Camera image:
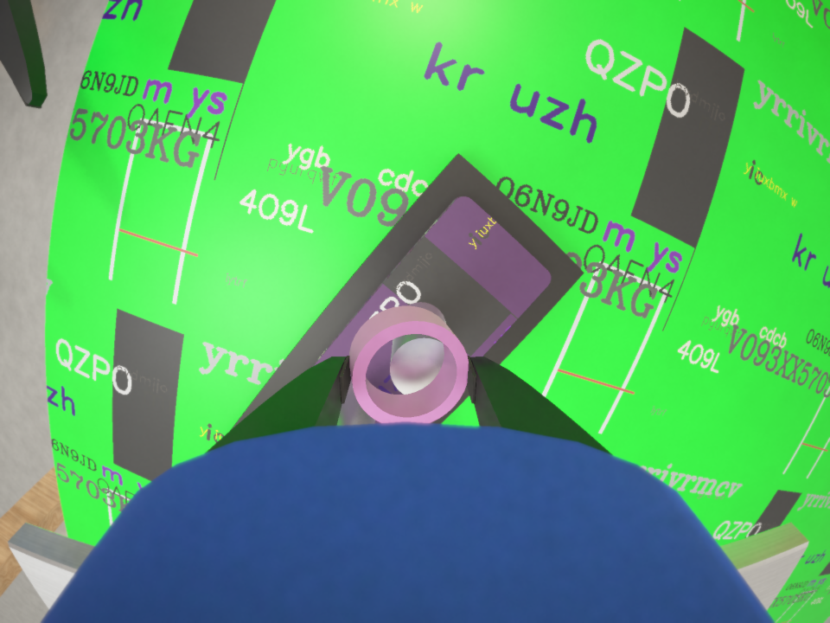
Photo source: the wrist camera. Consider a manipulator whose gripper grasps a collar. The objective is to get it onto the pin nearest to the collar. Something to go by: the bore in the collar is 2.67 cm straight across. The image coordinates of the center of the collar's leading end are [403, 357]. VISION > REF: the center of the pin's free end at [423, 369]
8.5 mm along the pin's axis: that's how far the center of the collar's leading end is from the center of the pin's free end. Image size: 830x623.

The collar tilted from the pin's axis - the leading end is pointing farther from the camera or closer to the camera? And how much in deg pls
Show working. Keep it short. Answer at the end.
If it were straight, the collar would be seen about 22° from end-on
It's seen about 26° from end-on
Its tail end leans 26 - 22 = 4° farther from the camera, so its leading end points closer to the camera
=> closer, 4°

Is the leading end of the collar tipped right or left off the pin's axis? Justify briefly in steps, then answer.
Leading end at [403, 357]
10 mm back along its center line: [409, 371]
If it were straight, that would be at [402, 370]
The difference has a component of 6.5 px right
At about 3.42 px/mm, that's 6.5 / 3.42 = 1.9 mm
Its tail end leans asin(1.9 / 10) = 11° that way, so its leading end points left
=> left

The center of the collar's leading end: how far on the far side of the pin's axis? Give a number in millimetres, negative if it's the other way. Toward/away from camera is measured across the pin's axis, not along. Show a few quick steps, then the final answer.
Leading end at [403, 357], pin at [423, 369]
Gap along the axis ≈ 8.5 mm
Pushed straight on, it lands at [403, 348]
Its miss has a component of 22.5 px closer to the camera
Scale that way ≈ 2.77 px/mm
Offset = 22.5 / 2.77 = 8.1 mm
=> -8.1
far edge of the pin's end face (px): [424, 399]
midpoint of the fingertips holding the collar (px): [408, 368]
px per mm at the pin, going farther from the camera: 2.7
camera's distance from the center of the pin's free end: 15.0 cm
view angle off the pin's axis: 23°
